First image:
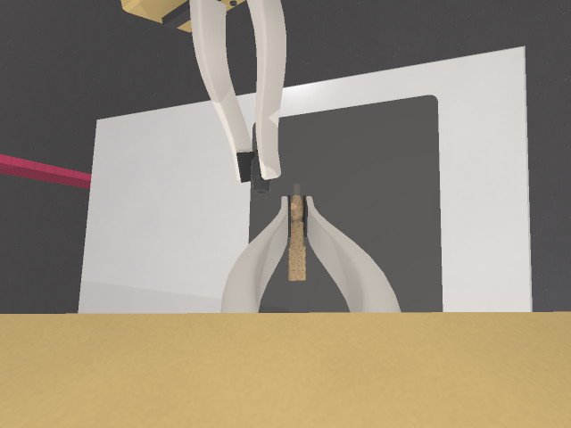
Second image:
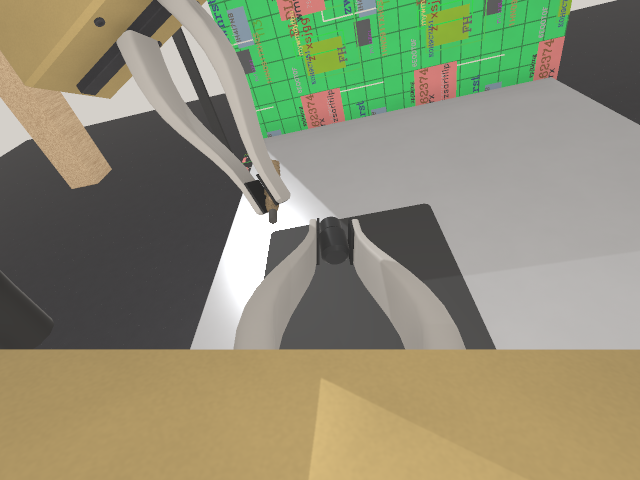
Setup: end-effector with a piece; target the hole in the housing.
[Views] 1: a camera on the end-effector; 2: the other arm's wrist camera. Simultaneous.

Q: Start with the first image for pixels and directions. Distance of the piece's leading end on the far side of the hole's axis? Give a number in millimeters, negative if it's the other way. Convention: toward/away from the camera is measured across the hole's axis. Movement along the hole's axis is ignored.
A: -21.8

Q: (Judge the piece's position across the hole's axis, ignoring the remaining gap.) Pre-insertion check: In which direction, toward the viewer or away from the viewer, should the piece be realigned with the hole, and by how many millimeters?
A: Away from the viewer, 21.8 mm

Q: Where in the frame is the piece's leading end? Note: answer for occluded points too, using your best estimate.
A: [296, 184]

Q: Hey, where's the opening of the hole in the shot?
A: [261, 192]

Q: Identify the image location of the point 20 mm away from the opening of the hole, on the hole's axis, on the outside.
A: [260, 221]

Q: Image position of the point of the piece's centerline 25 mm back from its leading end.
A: [296, 225]

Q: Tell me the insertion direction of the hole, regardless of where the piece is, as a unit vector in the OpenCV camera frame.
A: [0.02, -0.97, 0.26]

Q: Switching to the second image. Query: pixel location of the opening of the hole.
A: [330, 224]

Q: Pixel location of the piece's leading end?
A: [273, 220]

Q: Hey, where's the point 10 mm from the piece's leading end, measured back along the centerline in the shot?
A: [272, 208]

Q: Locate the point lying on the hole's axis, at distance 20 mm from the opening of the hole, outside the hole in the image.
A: [325, 200]

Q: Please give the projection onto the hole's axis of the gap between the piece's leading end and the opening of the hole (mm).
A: 1.9

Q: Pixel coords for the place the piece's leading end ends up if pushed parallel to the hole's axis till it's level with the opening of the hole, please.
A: [273, 223]

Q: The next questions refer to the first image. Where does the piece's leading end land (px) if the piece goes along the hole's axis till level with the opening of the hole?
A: [296, 181]

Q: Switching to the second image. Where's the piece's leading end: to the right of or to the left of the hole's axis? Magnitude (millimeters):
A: 30.5 mm left
